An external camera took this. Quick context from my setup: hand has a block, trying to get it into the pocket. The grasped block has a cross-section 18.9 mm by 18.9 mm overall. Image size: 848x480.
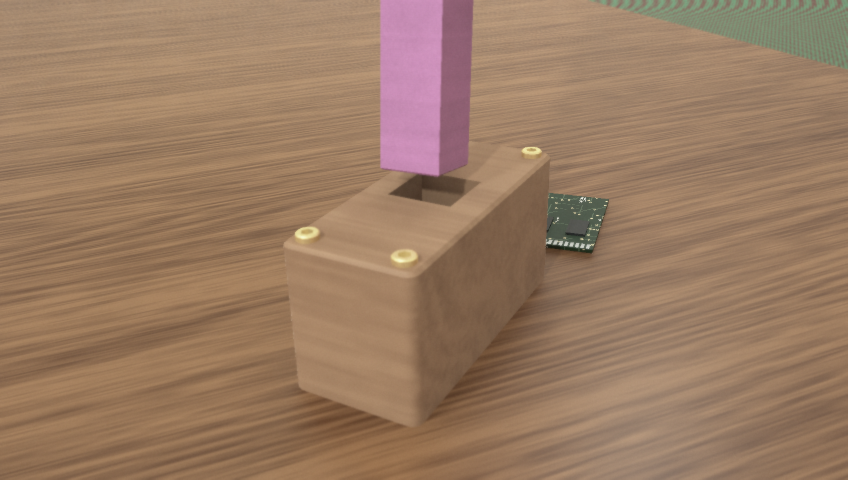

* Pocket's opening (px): [435, 188]
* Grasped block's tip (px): [424, 167]
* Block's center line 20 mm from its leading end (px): [426, 98]
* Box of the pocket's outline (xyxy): [387, 171, 481, 206]
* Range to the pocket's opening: 23.5 cm
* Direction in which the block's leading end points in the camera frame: [-0.01, 0.95, 0.30]
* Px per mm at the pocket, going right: 3.4
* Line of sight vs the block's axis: 78°
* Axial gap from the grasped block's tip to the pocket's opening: 6 mm
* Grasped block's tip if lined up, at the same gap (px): [434, 169]
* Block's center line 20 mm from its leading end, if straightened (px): [423, 101]
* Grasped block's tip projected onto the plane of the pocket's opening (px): [425, 186]
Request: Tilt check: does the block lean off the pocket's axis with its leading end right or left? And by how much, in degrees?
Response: 2° left
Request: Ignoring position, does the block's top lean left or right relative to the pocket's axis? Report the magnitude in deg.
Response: 2° right
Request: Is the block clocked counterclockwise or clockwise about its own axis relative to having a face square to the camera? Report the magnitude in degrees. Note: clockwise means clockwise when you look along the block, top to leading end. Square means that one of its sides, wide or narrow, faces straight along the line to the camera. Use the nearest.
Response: 28° clockwise
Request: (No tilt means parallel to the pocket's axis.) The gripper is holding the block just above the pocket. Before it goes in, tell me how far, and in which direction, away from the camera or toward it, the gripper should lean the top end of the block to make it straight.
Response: 9 degrees, toward the camera
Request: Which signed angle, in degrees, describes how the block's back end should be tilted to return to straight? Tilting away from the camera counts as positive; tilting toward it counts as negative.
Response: -9°
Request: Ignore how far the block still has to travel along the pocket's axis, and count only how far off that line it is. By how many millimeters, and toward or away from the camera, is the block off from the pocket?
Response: 2 mm away from the camera.
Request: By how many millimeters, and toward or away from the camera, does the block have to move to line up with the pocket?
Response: 2 mm toward the camera.
